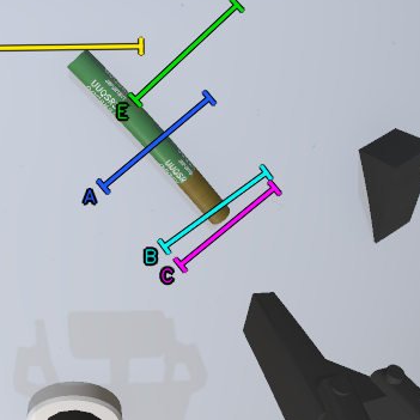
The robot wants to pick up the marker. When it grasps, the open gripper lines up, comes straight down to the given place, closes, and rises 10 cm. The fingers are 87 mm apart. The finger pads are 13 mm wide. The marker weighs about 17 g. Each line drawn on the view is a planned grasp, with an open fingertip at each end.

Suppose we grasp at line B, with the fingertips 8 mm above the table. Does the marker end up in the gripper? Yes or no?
Yes
